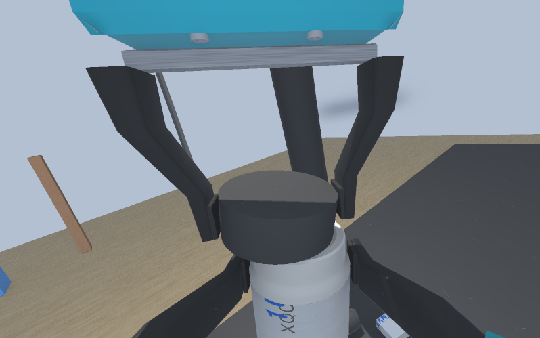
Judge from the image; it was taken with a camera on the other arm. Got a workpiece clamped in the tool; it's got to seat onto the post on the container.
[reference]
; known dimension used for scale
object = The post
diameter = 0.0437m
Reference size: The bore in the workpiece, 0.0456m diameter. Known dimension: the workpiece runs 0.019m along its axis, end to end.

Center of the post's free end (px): (298,233)
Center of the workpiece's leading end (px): (279,227)
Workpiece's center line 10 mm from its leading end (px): (279,208)
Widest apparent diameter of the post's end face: 91 px
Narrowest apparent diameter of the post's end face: 47 px
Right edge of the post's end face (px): (342,229)
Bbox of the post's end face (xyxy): [253, 213, 343, 261]
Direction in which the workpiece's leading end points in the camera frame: [-0.08, 0.93, 0.35]
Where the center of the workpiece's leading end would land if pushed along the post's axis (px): (279,234)
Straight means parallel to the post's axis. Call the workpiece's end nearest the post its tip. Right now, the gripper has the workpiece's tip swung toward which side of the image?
Left
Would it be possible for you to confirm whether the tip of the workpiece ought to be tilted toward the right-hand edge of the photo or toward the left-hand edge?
It ought to be tilted toward the right-hand edge.
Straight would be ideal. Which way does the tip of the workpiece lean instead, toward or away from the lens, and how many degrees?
Away from the lens, 4°
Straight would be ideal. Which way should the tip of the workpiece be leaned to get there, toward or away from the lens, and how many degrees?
Toward the lens, 4°
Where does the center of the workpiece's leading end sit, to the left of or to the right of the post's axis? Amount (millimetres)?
8.9 mm left
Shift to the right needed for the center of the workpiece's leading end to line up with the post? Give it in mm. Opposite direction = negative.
+8.9
